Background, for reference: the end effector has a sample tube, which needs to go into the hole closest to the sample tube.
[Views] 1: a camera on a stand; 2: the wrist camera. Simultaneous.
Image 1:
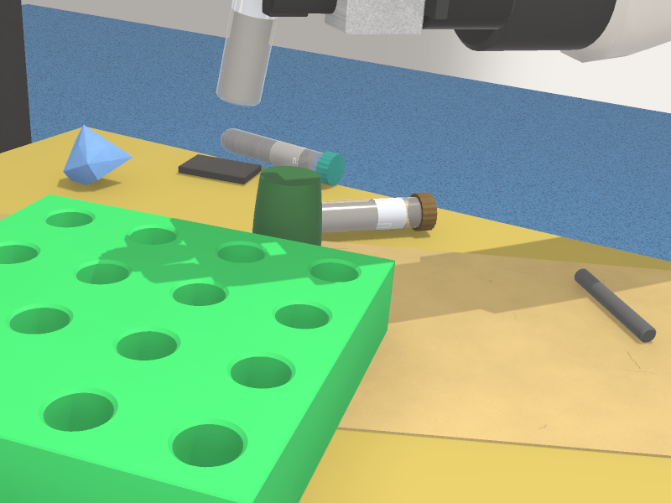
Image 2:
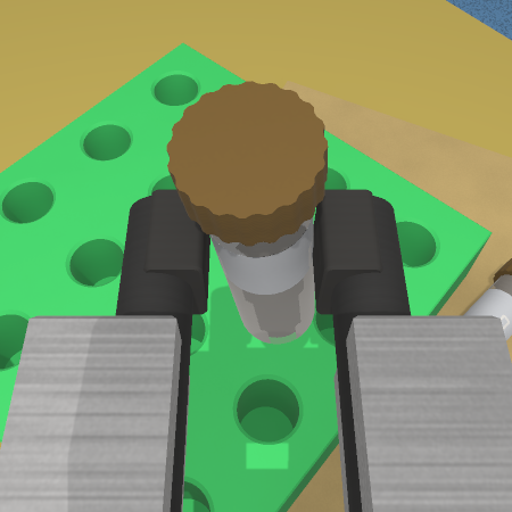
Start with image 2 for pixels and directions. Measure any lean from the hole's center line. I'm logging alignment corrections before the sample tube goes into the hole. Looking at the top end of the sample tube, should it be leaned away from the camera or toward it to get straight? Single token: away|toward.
away
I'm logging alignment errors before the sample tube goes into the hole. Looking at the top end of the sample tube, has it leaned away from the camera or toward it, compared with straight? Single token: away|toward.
toward
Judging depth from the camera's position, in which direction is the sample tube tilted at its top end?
Toward the camera's position
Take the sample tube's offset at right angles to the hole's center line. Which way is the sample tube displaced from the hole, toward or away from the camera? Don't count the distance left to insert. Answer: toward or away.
away
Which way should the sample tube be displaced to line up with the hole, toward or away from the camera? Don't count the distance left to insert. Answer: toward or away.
toward
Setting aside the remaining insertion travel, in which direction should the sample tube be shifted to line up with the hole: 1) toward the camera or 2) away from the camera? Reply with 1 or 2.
1
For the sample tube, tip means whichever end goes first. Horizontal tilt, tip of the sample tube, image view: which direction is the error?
Right
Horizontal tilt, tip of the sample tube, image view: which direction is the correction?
Left
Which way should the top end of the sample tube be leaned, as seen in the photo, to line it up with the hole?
Right
